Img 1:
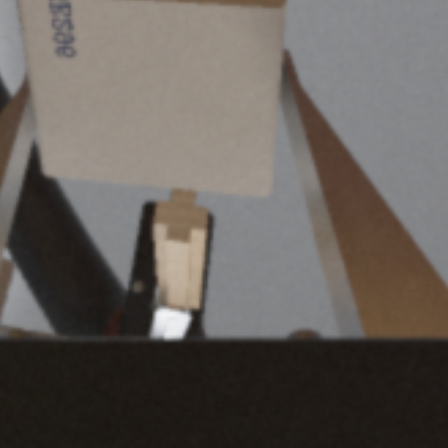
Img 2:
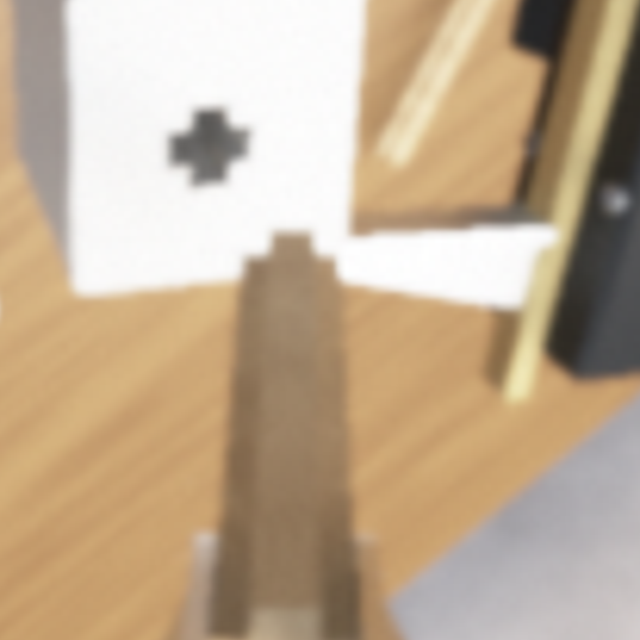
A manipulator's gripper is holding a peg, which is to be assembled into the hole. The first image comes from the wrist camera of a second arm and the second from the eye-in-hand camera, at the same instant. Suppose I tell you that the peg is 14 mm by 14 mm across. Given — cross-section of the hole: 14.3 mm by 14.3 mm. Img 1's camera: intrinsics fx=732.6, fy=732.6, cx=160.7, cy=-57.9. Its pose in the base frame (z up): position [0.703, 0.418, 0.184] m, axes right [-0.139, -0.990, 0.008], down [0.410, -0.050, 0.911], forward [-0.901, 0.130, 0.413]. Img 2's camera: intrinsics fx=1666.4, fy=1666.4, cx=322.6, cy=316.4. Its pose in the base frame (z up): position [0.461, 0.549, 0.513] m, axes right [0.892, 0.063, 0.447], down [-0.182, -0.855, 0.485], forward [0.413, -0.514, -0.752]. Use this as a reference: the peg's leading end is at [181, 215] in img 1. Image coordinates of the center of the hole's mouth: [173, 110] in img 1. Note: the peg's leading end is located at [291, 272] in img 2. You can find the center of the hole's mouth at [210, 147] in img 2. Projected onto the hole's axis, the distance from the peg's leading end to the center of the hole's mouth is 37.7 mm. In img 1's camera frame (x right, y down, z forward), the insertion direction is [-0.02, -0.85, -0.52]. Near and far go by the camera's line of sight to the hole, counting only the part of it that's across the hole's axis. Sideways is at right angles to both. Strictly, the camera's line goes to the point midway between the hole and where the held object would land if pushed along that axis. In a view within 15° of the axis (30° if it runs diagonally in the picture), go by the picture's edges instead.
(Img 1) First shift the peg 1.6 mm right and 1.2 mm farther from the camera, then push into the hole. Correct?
No. That move goes the wrong way. Swing the peg's rear end 19 deg closer to the camera, pivoting on its leading end. Move the peg 1.6 mm left and 1.2 mm farther from the camera. Then slide it straight in.
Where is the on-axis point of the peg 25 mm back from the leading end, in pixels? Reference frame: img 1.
[180, 244]
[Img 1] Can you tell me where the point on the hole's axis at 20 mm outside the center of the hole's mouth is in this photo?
[174, 166]
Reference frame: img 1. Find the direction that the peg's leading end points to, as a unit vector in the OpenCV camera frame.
[-0.02, -0.63, -0.78]
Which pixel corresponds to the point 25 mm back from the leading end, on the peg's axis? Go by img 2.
[289, 360]
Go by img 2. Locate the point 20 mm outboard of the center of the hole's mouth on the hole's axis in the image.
[247, 204]
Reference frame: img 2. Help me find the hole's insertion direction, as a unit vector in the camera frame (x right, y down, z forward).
[-0.33, -0.50, 0.80]
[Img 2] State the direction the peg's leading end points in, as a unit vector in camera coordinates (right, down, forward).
[-0.01, -0.47, 0.88]
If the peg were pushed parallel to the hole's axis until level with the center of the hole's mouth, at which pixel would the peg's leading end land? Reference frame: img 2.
[215, 156]
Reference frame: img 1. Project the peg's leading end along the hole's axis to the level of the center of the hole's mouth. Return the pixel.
[179, 113]
